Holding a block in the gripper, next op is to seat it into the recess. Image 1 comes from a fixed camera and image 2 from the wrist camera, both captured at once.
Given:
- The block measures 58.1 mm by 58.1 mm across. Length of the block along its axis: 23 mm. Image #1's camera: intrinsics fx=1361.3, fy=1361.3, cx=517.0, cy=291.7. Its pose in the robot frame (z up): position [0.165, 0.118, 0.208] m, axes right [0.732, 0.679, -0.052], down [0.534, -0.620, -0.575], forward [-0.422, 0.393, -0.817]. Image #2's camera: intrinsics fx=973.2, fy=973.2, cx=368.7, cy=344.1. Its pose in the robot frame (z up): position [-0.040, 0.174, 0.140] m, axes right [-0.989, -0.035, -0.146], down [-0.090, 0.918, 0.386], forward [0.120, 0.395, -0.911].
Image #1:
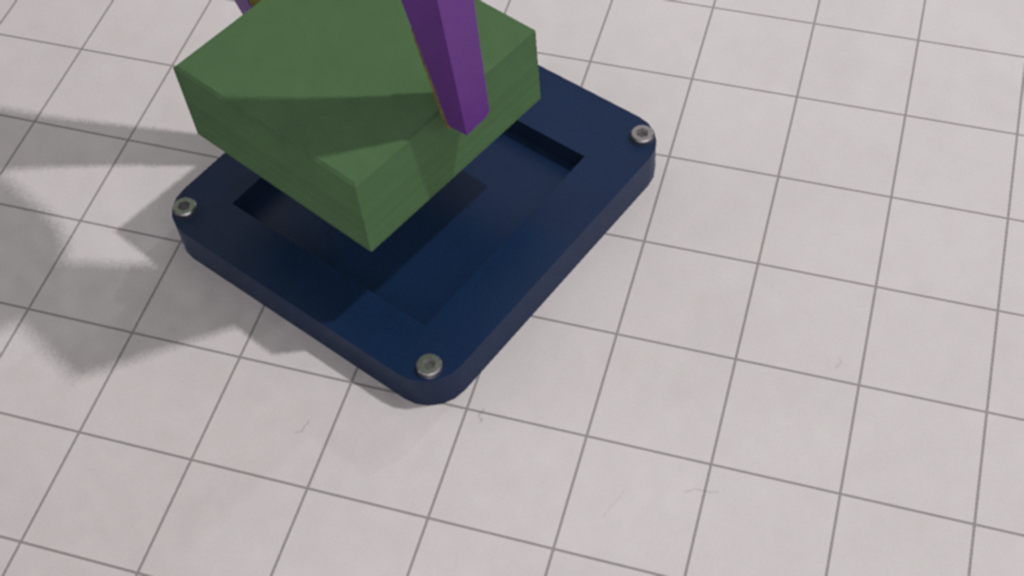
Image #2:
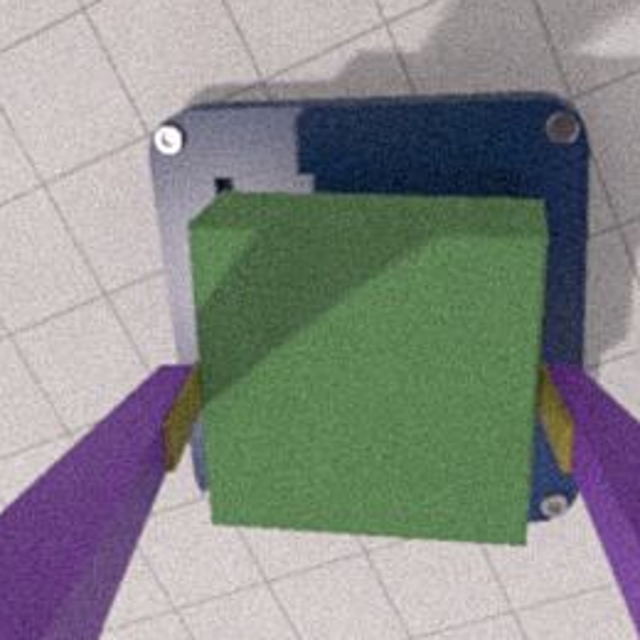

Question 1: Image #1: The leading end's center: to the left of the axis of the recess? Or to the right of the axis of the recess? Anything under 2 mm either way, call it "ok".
left

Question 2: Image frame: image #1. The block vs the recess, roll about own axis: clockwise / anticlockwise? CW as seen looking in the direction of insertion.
clockwise

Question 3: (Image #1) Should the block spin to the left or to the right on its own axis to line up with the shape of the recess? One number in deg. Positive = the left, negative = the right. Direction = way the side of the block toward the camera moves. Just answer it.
-3

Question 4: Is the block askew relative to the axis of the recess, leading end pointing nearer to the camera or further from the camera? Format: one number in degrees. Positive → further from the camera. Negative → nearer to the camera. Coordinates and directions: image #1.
-1

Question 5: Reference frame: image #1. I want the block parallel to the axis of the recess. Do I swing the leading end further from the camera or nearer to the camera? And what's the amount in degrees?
further, 1 deg
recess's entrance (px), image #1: (409, 179)
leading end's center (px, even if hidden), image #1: (369, 118)
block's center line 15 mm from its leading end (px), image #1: (359, 73)
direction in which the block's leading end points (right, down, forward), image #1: [0.07, 0.58, 0.81]
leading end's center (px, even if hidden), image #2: (380, 342)
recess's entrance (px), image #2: (371, 318)
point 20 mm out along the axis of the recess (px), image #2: (357, 354)
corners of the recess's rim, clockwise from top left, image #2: (213, 177), (520, 170), (519, 450), (245, 444)
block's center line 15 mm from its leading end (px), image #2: (370, 374)
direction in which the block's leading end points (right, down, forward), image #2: [0.13, -0.39, 0.91]
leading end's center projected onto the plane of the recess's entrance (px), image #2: (394, 300)
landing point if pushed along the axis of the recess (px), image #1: (382, 181)
